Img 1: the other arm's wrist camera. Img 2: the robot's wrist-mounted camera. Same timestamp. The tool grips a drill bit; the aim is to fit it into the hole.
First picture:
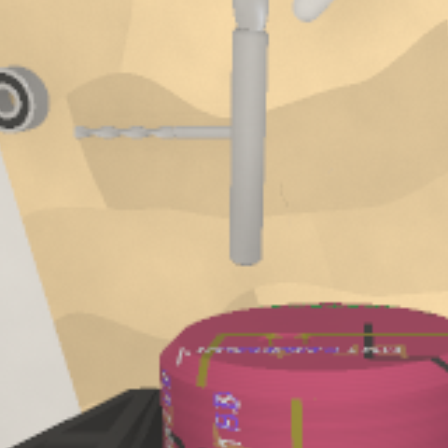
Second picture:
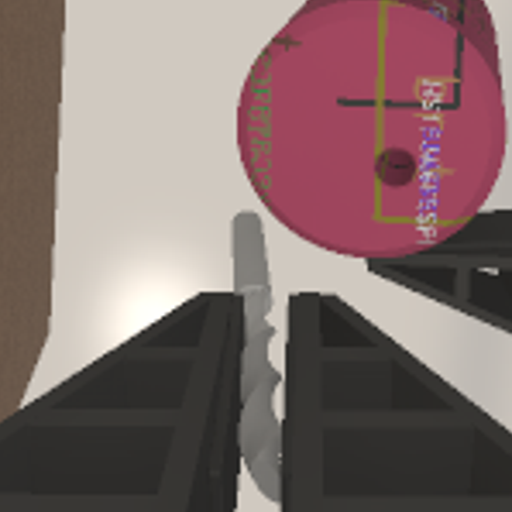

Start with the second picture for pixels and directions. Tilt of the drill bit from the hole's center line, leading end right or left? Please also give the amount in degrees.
11° left

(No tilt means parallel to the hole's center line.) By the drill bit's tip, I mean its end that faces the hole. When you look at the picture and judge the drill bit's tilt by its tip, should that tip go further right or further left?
The tip should go further right.

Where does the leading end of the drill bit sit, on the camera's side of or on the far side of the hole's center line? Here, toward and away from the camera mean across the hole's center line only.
Far side

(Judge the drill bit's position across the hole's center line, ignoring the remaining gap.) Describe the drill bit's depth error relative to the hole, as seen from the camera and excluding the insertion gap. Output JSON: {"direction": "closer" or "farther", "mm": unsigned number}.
{"direction": "farther", "mm": 14}

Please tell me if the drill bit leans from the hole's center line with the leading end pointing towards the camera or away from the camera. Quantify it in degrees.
9° away

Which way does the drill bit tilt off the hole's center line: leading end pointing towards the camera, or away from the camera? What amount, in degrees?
9° away
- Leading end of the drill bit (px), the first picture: (245, 260)
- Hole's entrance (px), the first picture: (286, 339)
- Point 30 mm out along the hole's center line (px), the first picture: (280, 70)
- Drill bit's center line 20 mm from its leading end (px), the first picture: (248, 116)
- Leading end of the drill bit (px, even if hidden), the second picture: (247, 224)
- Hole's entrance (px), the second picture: (394, 168)
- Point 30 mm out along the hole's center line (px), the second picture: (376, 251)
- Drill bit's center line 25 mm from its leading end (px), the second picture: (252, 286)
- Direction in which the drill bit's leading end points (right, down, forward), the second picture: [-0.06, -0.26, 0.96]
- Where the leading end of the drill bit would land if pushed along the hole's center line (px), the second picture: (255, 209)
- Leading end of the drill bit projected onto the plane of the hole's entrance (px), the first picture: (246, 304)
